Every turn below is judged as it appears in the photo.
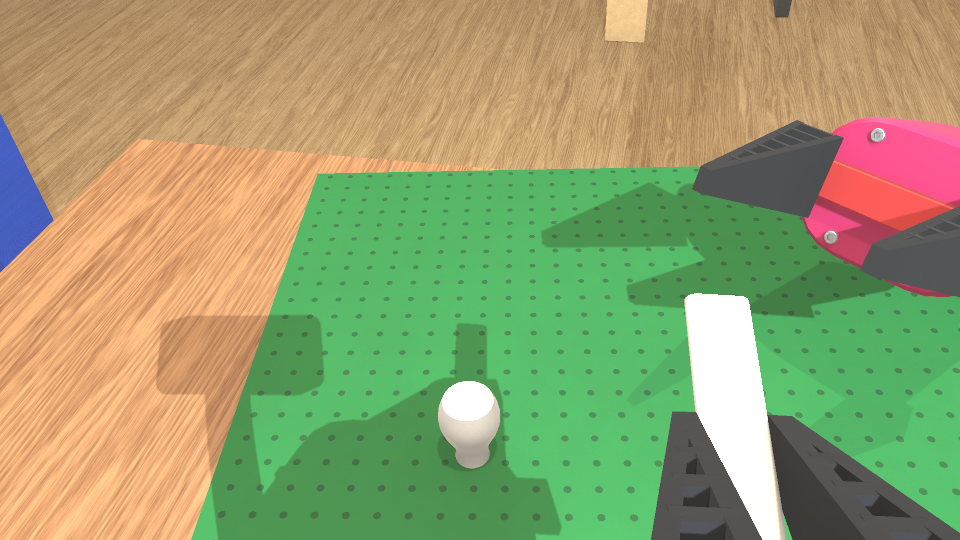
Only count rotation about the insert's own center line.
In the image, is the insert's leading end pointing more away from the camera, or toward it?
away
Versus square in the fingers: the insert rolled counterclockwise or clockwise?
clockwise
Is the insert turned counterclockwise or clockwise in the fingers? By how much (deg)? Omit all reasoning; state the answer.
clockwise, 4°
